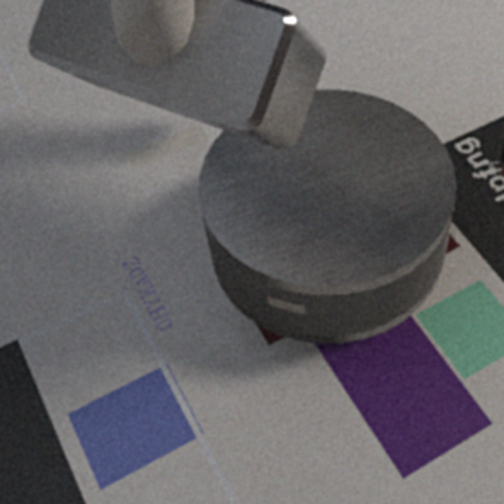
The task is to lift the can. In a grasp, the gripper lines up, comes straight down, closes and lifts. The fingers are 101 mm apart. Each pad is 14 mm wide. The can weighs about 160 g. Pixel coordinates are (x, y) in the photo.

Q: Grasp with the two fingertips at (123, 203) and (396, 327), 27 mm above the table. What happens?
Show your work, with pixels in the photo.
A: Way in: clear.
The fingers overlap it by 8 mm from their tips.
They only catch its edge, so the first finger pushes it aside.
Answer: A finger catches its edge, and pushes it aside.
